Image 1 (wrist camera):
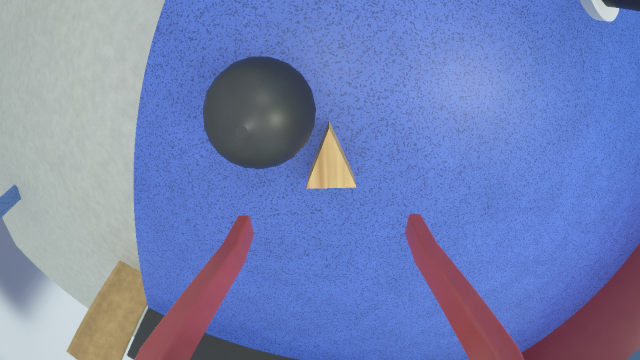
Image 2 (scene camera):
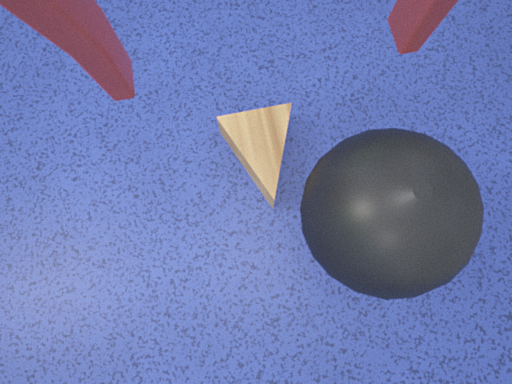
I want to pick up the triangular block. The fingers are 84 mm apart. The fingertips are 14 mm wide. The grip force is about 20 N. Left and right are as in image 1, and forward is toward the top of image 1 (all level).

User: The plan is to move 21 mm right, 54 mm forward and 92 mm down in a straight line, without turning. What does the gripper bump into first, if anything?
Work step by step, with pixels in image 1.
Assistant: Path of the gripper's tip: (329, 226) to (356, 90)
Height above the table: 80 mm to -11 mm
After 30 mm, a finger hits the ball at (258, 168).
Answer: The ball
